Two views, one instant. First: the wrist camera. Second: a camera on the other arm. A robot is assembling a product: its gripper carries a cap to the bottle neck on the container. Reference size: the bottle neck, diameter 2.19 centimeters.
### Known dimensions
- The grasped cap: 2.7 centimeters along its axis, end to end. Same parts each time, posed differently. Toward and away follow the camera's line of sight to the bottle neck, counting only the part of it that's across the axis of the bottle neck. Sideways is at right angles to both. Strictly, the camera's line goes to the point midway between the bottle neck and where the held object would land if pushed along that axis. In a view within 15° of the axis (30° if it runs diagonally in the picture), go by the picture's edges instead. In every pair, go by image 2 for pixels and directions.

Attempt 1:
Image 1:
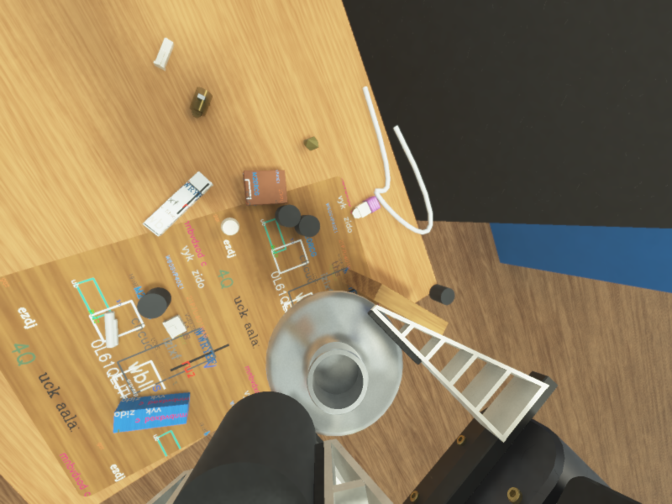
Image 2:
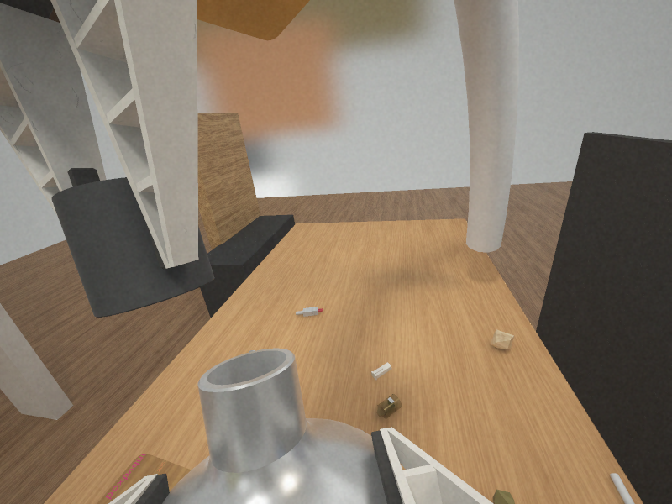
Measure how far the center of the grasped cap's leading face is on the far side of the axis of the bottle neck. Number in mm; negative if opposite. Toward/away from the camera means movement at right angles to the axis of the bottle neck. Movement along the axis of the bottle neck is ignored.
15.4
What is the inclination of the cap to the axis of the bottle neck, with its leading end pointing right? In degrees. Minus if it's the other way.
7
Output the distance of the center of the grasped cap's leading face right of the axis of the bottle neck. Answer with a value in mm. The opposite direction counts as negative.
-16.5
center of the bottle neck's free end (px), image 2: (248, 365)
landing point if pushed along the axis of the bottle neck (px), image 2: (173, 370)
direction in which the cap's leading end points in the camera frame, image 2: [0.25, 0.96, 0.11]

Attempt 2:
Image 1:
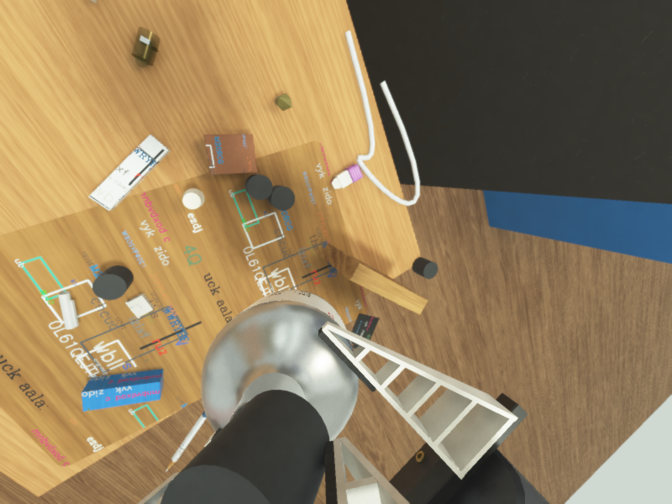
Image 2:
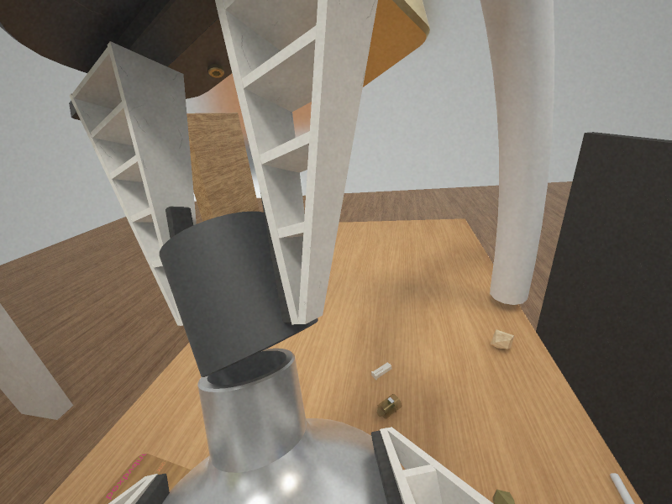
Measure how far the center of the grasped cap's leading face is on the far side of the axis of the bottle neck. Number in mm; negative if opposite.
-4.3
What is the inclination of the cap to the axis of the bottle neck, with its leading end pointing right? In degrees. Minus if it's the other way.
11
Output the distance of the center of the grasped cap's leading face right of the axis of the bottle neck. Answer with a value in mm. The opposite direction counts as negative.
4.1
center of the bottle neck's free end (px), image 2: (248, 365)
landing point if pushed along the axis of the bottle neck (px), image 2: (267, 366)
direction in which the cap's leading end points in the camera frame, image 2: [0.42, 0.89, -0.18]

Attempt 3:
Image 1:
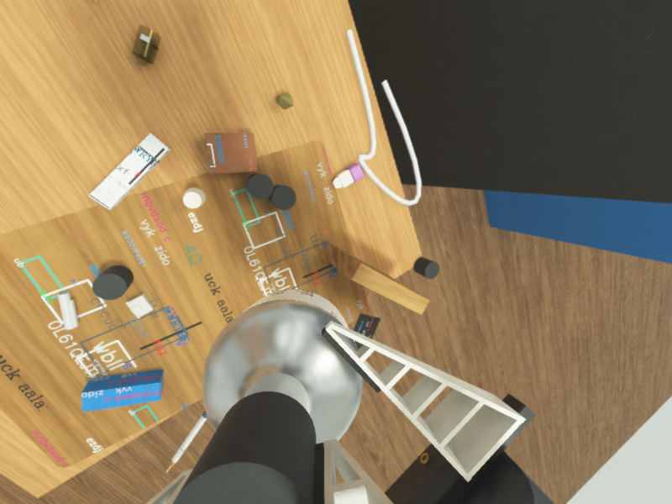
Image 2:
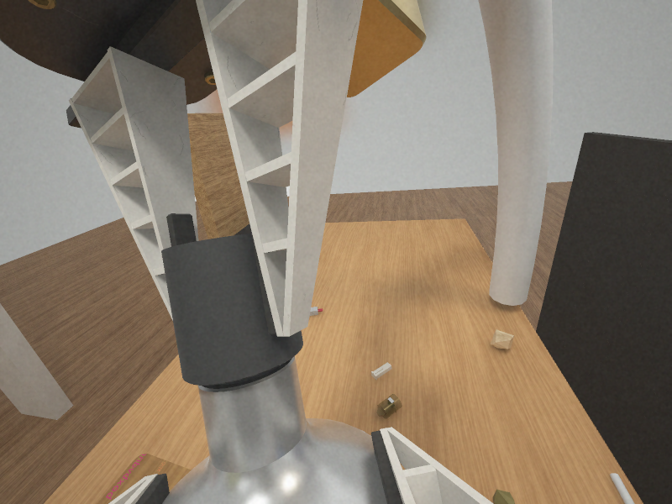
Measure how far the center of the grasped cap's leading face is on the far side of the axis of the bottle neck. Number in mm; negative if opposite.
0.0
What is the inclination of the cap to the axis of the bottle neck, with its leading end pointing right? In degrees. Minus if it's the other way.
0
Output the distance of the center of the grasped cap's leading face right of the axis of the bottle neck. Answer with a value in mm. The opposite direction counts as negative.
0.0
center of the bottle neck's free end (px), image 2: (248, 365)
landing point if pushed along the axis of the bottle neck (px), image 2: (248, 365)
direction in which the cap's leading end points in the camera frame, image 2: [0.18, 0.98, -0.02]

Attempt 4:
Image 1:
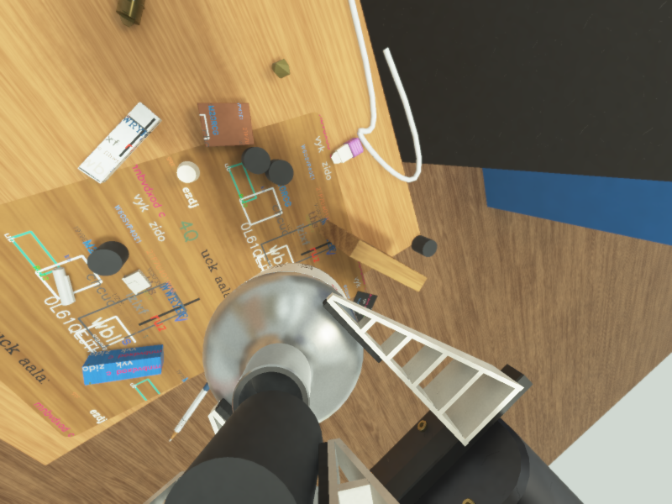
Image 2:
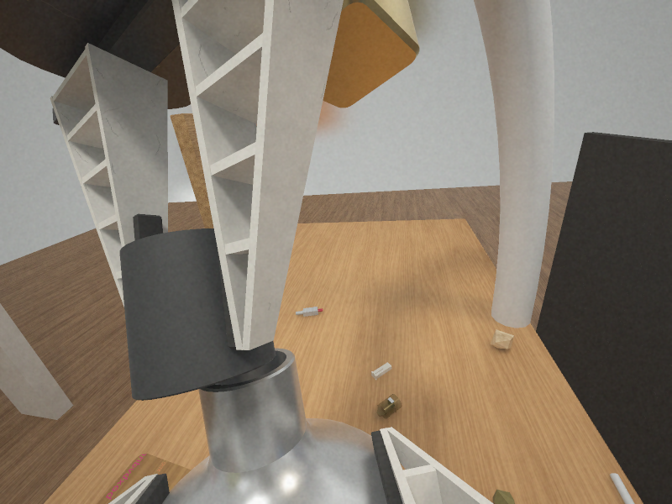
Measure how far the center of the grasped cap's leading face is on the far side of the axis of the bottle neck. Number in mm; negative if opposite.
-4.9
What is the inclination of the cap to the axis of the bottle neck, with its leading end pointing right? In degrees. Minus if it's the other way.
-1
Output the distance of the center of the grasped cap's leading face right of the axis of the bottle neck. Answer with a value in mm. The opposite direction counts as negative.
-7.7
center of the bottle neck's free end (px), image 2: (248, 365)
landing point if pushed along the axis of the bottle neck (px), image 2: (213, 384)
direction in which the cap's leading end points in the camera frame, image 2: [0.22, 0.96, -0.18]

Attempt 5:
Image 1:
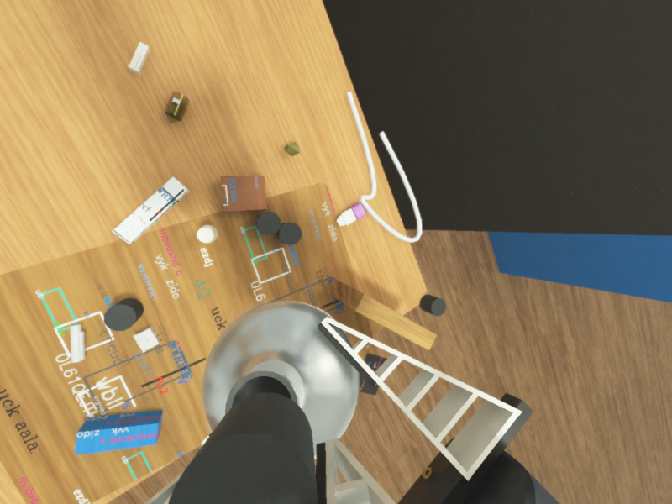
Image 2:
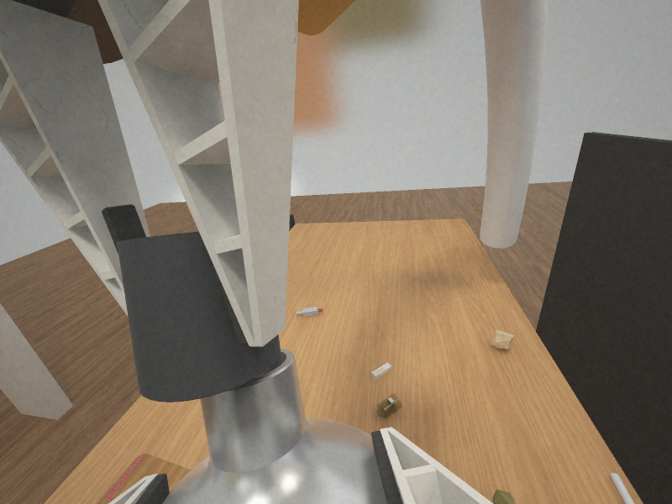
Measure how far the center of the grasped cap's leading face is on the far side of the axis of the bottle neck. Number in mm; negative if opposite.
-4.8
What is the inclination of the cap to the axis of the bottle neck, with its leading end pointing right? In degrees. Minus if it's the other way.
-2
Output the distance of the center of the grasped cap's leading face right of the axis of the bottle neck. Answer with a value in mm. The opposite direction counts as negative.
-6.5
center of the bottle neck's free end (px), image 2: (248, 365)
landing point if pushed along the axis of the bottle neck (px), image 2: (219, 382)
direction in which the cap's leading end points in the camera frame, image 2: [0.12, 0.99, 0.05]

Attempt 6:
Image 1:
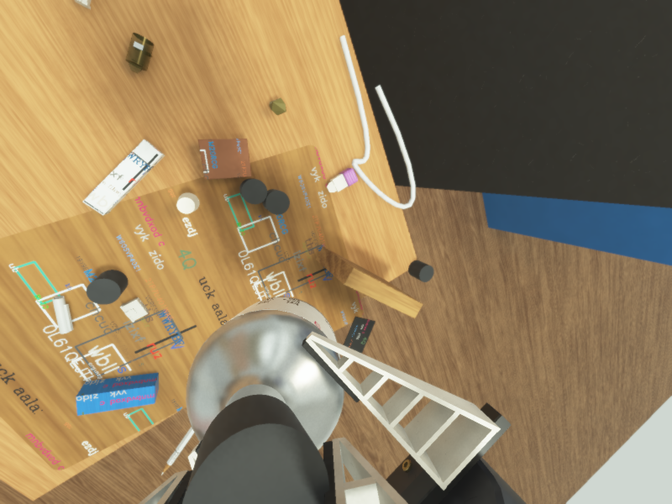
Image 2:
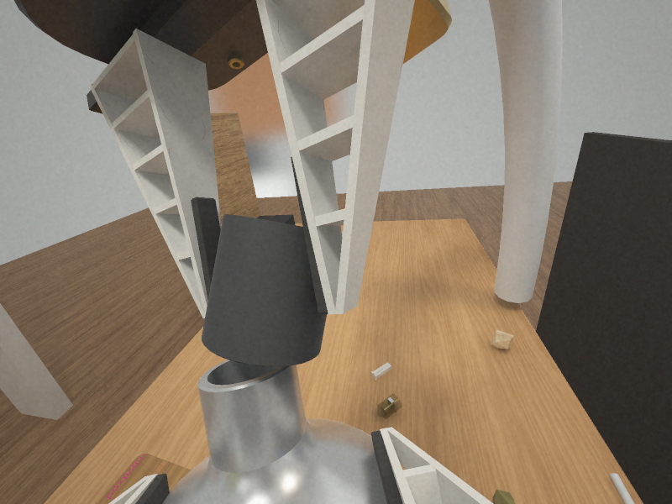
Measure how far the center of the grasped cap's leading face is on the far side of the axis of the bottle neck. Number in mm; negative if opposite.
-1.7
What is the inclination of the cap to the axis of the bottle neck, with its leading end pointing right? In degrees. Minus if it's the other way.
-19
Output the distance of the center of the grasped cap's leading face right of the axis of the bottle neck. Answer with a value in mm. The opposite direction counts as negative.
4.3
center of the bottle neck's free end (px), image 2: (248, 365)
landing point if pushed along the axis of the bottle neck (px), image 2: (267, 362)
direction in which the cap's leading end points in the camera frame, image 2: [-0.17, 0.98, -0.01]
